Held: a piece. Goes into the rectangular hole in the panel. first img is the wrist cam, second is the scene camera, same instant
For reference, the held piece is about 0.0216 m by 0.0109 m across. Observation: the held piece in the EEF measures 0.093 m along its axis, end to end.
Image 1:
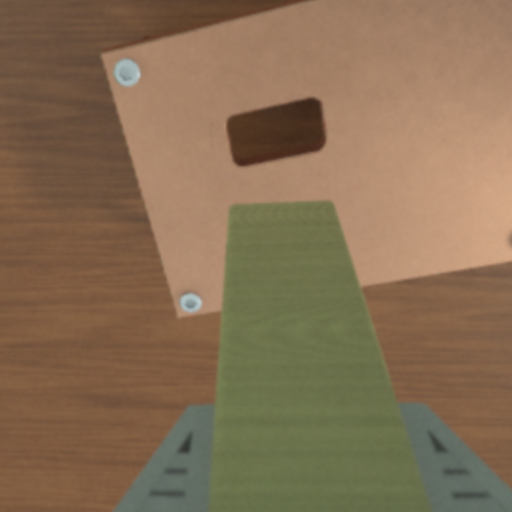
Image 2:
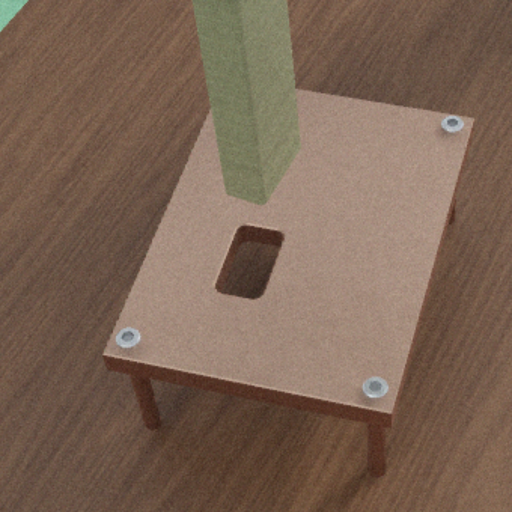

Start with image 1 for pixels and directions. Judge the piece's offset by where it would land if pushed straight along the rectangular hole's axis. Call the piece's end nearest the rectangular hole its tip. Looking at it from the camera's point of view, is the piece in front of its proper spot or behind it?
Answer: behind

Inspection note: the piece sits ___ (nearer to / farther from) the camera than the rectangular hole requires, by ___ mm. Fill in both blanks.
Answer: Farther from, 8.1 mm

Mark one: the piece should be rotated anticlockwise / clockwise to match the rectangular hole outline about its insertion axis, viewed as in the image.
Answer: anticlockwise

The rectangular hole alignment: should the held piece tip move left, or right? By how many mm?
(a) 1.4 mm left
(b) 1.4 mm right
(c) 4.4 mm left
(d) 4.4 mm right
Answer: b

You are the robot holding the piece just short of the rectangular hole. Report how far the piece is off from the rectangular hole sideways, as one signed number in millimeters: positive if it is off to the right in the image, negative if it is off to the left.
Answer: -1.4 mm

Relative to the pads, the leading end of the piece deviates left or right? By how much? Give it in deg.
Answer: 0°

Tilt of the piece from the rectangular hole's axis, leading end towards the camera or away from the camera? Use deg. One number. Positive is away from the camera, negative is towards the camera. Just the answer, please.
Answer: 1
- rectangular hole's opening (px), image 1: [275, 133]
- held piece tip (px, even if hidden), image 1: [280, 225]
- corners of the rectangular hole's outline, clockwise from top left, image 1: [223, 118], [320, 96], [327, 149], [234, 169]
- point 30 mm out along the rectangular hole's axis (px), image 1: [281, 172]
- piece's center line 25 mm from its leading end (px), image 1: [287, 279]
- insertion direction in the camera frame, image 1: [0.07, -0.53, 0.84]
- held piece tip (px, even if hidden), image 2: [264, 172]
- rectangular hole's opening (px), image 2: [249, 260]
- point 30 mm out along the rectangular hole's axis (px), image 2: [238, 185]
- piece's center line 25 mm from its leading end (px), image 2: [254, 97]
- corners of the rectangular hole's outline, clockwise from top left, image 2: [239, 222], [285, 231], [260, 299], [212, 290]
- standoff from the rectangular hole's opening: 38.9 mm
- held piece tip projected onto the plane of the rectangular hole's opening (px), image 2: [276, 270]
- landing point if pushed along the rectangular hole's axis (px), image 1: [274, 165]

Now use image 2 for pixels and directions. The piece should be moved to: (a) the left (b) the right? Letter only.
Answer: a

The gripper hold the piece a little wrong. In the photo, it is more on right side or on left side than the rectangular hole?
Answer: Right side
